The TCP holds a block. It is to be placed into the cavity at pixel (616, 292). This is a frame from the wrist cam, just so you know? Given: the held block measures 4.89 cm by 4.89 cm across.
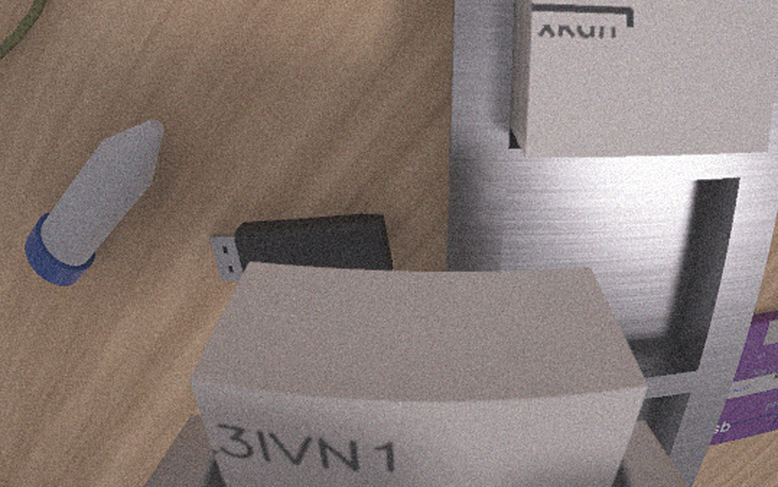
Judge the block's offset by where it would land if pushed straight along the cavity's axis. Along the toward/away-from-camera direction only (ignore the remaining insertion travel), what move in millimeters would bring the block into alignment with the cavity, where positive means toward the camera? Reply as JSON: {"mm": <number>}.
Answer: {"mm": -11.5}
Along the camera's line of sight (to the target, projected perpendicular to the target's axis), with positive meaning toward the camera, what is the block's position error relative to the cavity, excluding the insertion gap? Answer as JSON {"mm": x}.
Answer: {"mm": 11.5}
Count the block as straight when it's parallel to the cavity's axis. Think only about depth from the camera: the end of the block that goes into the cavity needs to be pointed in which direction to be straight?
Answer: Away from the camera
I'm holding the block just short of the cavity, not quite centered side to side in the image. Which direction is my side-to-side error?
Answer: Leftward.
